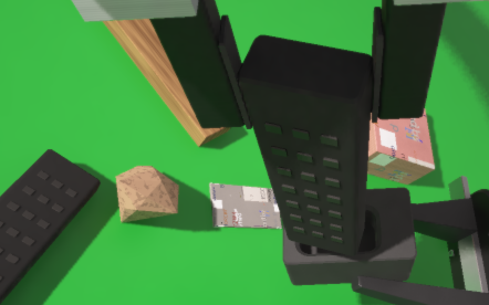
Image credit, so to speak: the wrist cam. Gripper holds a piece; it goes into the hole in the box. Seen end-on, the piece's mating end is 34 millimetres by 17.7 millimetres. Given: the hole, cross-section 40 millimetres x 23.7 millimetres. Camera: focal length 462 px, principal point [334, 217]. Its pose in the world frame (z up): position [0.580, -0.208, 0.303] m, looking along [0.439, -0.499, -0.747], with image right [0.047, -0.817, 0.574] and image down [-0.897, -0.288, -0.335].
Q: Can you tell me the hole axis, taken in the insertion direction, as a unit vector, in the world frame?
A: [0.00, -0.60, -0.80]
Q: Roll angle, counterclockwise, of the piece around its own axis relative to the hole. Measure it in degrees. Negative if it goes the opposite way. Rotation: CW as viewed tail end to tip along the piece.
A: -18.0
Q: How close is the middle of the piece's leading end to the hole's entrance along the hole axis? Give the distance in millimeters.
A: 16 mm
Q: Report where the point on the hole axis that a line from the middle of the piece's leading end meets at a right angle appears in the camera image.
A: [336, 215]
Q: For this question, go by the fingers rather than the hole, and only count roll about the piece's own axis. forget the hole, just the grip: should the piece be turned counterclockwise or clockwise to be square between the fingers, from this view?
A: counterclockwise
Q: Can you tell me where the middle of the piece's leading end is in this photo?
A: [326, 232]
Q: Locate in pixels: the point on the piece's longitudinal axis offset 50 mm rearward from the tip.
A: [319, 177]
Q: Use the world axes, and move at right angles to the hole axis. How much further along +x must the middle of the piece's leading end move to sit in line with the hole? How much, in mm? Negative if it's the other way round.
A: 9
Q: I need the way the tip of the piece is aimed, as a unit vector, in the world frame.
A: [0.00, -0.60, -0.80]
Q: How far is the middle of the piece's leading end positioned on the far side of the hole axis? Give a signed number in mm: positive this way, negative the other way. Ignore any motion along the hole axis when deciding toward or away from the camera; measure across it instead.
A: -8
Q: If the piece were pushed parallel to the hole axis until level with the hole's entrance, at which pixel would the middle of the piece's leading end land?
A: [327, 245]
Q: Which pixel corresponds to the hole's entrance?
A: [337, 229]
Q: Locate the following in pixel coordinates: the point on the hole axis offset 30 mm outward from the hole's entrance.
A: [335, 202]
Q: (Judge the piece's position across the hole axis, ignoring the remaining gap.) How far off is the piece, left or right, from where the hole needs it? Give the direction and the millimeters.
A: 6 mm left
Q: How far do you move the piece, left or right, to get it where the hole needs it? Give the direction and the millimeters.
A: 6 mm right
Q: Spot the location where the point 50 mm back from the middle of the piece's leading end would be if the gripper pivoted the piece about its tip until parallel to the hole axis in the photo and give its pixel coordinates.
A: [319, 177]
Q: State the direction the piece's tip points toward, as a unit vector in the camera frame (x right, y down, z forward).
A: [0.04, 0.44, 0.90]
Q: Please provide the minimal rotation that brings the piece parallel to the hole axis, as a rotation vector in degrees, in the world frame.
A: [0, 0, 0]
